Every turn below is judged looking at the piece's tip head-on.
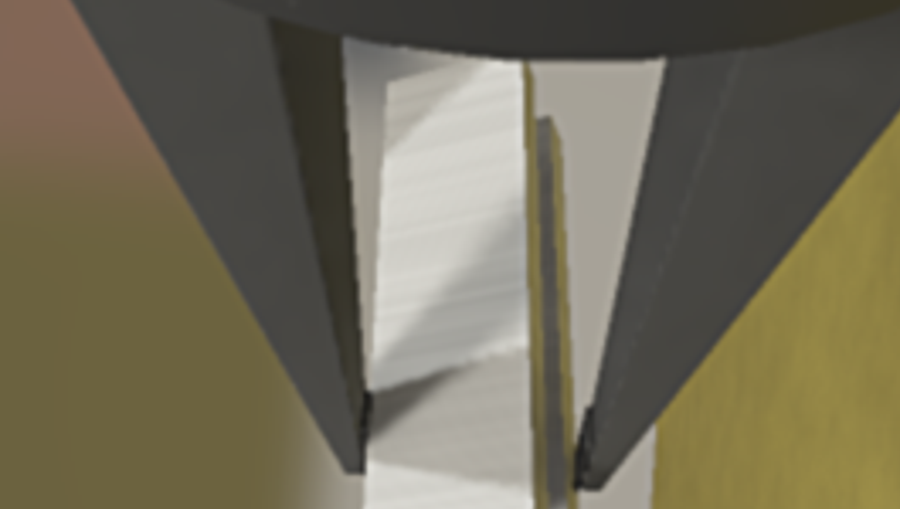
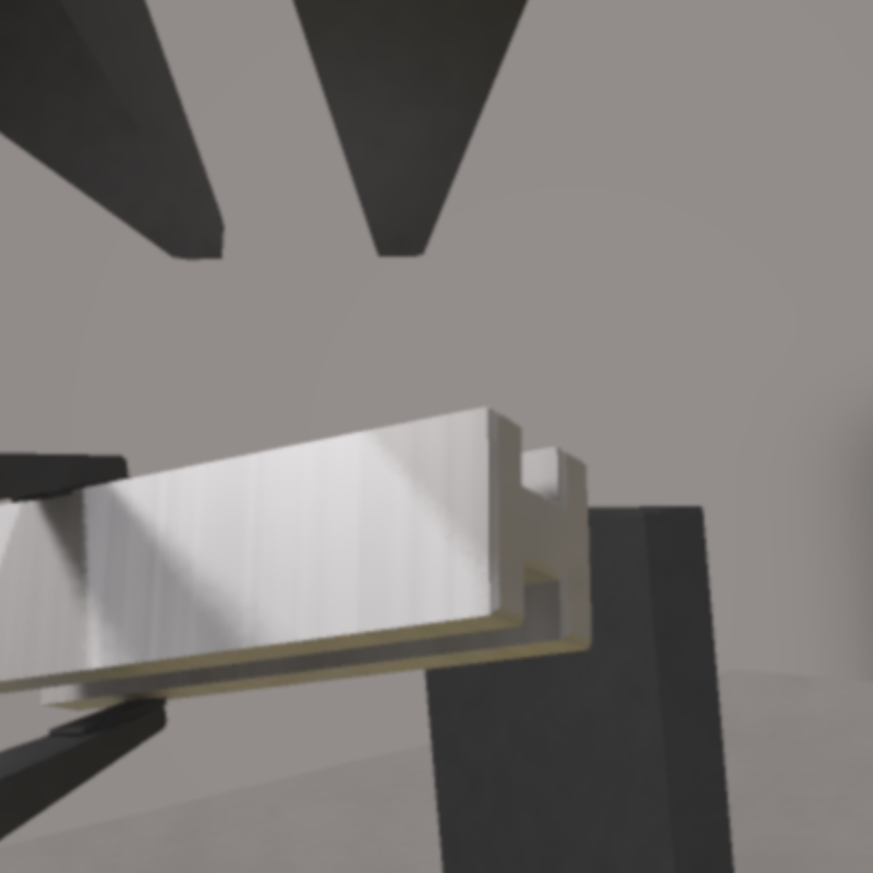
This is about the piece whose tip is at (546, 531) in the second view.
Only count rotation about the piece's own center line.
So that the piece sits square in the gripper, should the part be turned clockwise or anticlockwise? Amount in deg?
Anticlockwise, 22 degrees

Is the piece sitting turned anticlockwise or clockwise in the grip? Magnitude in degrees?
Clockwise, 22 degrees
